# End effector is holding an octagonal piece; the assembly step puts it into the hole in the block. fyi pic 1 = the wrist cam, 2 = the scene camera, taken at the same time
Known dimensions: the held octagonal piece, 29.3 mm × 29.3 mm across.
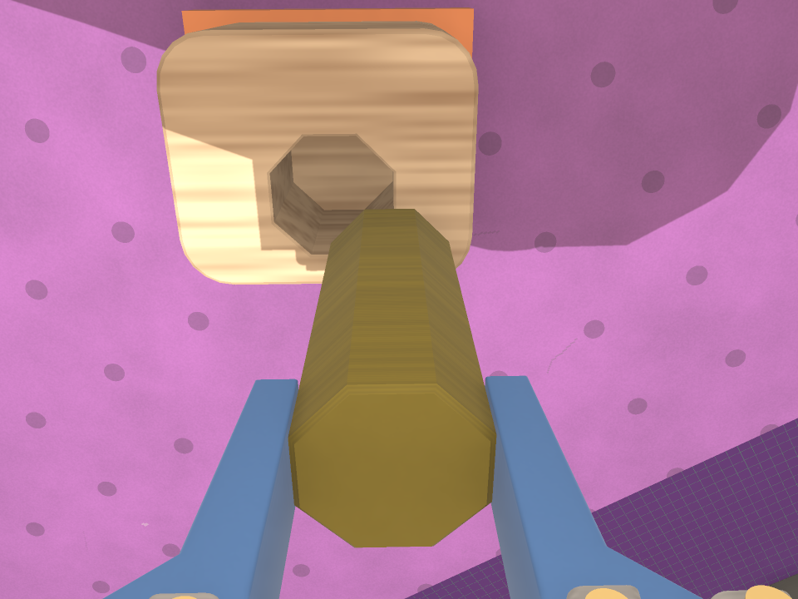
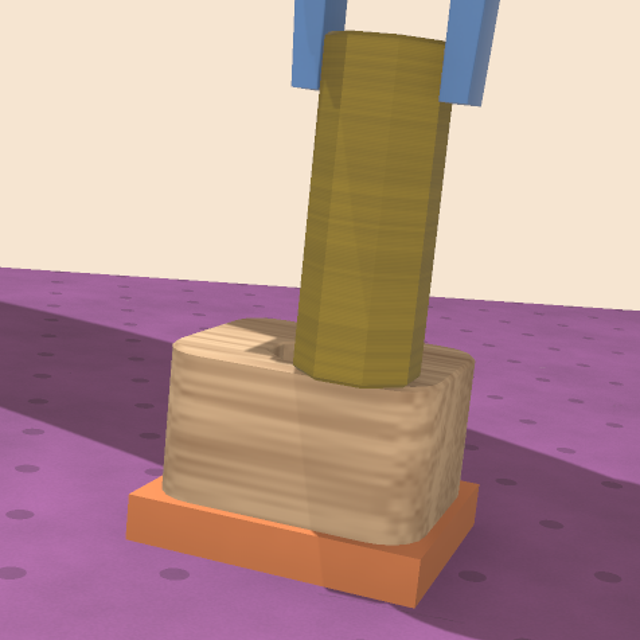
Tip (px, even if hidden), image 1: [390, 263]
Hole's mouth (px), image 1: [332, 198]
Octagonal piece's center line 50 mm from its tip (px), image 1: [391, 364]
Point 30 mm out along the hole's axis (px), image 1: [321, 240]
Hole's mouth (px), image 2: [327, 354]
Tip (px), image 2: [356, 374]
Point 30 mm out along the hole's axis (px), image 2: [339, 241]
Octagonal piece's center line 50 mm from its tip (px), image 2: [378, 170]
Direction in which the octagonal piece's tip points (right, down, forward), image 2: [-0.10, 0.98, 0.18]
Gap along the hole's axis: 0 mm
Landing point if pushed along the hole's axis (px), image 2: [356, 374]
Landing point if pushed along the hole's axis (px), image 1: [390, 263]

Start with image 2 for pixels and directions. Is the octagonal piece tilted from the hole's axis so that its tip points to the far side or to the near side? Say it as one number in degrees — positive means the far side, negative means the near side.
0.0

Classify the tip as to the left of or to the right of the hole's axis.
Right

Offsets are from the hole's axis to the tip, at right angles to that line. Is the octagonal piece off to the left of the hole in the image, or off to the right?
It's off to the right.

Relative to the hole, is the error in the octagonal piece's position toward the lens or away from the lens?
Toward the lens

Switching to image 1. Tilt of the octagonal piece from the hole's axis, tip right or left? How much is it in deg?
0.0°
